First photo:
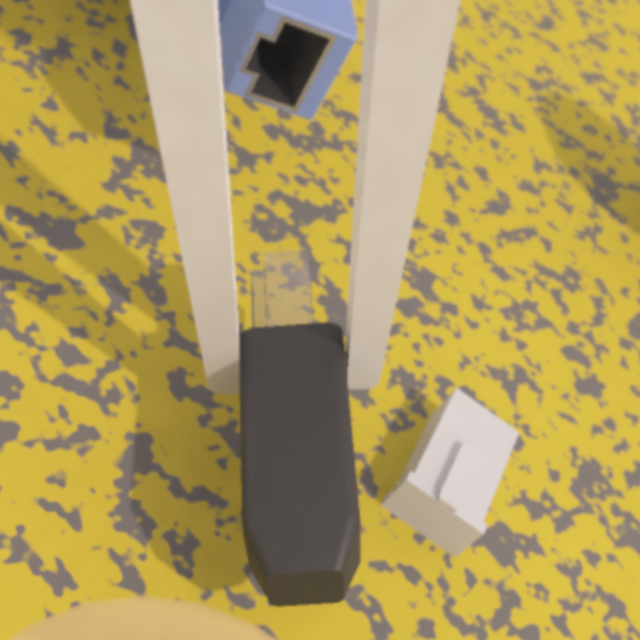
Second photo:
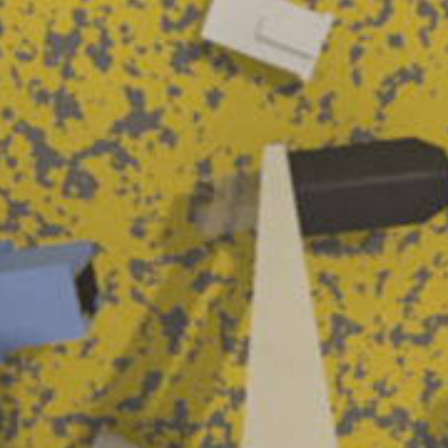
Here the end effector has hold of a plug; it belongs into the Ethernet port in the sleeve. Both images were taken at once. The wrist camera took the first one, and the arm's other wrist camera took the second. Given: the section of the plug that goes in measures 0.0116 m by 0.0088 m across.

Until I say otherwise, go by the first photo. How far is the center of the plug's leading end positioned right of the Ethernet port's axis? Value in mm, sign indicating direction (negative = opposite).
-3.5

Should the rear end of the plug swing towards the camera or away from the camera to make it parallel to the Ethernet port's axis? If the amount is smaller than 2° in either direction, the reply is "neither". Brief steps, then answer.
If it were straight, the plug would be seen about 47° from end-on
It's seen about 46° from end-on
Its rear end leans 47 - 46 = 1° towards the camera, so its leading end points away from the camera
Final answer: neither

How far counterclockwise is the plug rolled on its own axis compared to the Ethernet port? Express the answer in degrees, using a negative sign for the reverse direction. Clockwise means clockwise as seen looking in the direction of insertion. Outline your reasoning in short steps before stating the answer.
Across its leading end, its midline runs from [259, 280] to [317, 276]
Matched to the Ethernet port, that would run from [261, 270] to [314, 286]
So it's rolled about 28° counterclockwise
Final answer: 28

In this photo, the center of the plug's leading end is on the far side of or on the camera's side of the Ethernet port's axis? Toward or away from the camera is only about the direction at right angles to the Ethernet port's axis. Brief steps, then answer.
The first photo: leading end at [288, 278], Ethernet port at [289, 66]
The second photo: leading end at [197, 205], Ethernet port at [86, 286]
Let g be the gap along the axis, d the offset away from the first photo's camera, and s the offset to the right in the first photo
s ≈ -3.5 mm
In the first photo it looks 29.1 mm out along the axis: 0.59 g + 0.81 d + 0.02 s = 29.1
In the second photo it looks 24.6 mm out along the axis: 0.95 g + 0.22 d - 0.24 s = 24.6
Solving: g = 20.1 mm, d = 21.4 mm
Final answer: far side
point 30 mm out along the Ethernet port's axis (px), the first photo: [306, 215]
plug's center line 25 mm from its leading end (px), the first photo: [295, 411]
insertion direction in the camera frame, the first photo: [-0.07, -0.85, 0.52]
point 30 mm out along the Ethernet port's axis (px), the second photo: [243, 263]
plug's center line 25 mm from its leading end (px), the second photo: [315, 192]
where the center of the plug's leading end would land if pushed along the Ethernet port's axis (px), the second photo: [105, 220]
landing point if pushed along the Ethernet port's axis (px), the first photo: [279, 185]
